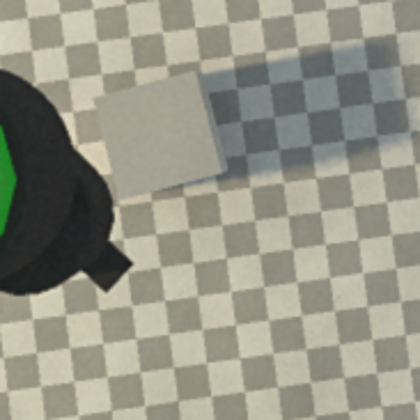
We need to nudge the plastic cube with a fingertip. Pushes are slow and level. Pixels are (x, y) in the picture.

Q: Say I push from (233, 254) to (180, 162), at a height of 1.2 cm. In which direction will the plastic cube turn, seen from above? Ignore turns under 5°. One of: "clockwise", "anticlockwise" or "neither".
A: neither

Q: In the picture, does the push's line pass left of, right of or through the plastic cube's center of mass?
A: Through it

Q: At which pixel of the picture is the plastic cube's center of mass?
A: (162, 134)

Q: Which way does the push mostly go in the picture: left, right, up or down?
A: up
